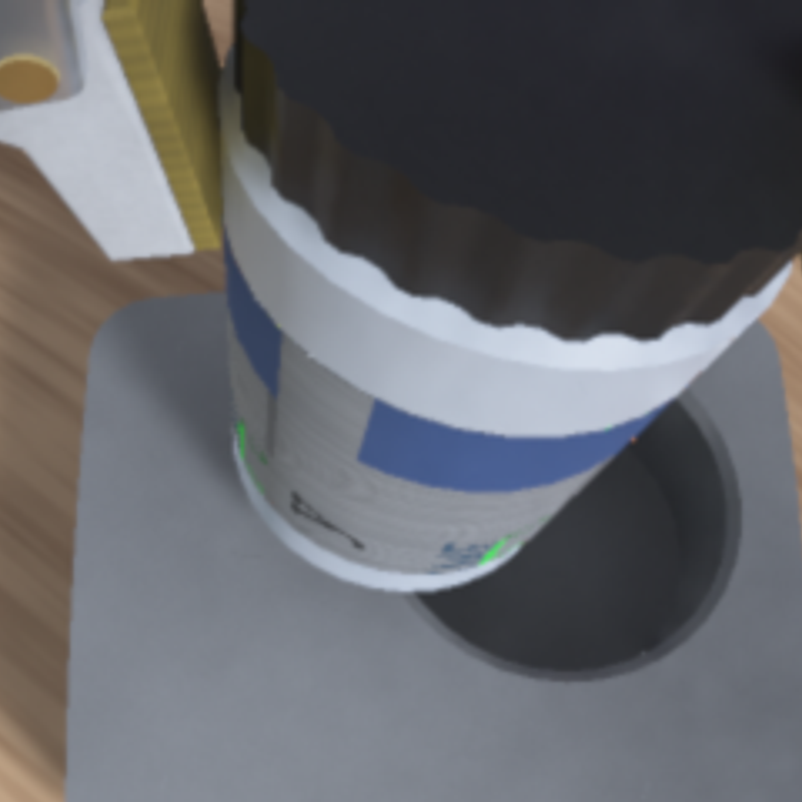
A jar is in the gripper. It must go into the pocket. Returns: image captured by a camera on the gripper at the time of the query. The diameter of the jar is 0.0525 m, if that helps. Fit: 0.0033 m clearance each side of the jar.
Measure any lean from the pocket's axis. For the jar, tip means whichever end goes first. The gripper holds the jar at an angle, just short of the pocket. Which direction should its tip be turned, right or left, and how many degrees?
Right, 9 degrees

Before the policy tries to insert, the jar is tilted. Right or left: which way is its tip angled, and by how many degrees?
Left, 9 degrees

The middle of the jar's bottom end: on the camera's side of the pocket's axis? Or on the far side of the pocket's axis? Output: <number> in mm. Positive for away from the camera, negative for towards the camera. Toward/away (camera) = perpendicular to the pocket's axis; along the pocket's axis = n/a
1.5
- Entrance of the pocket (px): (560, 492)
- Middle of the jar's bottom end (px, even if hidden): (398, 436)
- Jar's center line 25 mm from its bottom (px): (425, 368)
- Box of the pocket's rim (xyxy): [381, 335, 730, 668]
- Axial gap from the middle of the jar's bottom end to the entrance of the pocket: 5.2 mm
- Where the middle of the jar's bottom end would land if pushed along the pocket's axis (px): (398, 448)
